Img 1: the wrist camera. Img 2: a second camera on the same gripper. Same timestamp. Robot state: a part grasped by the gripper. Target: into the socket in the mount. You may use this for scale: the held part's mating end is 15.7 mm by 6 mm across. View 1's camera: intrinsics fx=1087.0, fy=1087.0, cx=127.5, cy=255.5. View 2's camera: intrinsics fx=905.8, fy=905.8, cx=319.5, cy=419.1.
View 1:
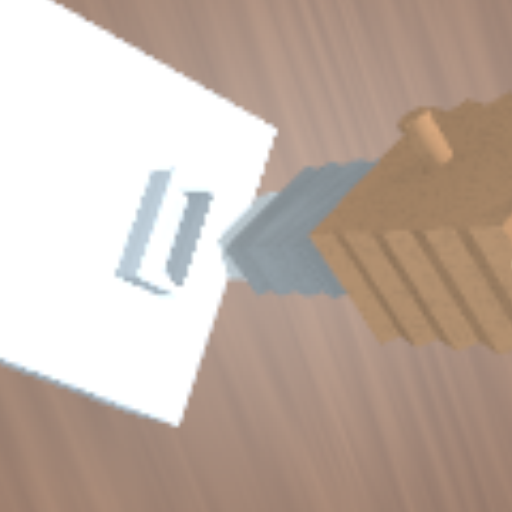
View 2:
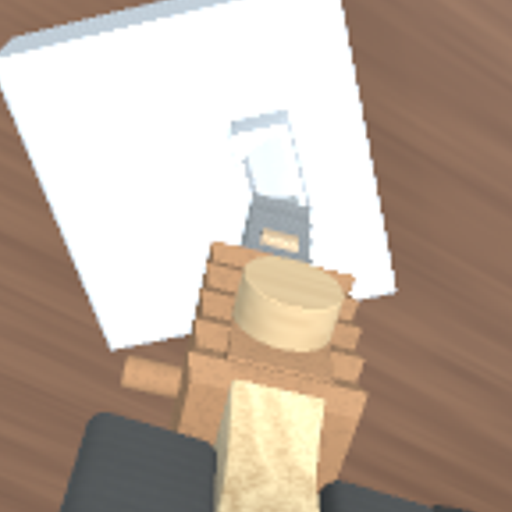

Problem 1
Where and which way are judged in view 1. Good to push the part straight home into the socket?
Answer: Not yet. Turn the part 28° counterclockwise, as seen from its tail end. Then slide it straight in.
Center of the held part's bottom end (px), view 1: [250, 231]
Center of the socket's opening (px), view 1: [181, 232]
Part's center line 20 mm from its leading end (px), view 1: [338, 226]
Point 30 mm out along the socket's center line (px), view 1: [295, 228]
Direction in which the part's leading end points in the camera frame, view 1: [-0.49, 0.01, 0.87]
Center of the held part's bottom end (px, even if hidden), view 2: [268, 237]
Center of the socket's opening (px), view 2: [271, 187]
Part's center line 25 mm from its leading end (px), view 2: [261, 318]
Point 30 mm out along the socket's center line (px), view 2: [266, 268]
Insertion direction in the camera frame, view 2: [-0.02, -0.59, 0.81]
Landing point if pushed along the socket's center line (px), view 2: [271, 188]
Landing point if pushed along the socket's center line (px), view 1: [180, 233]
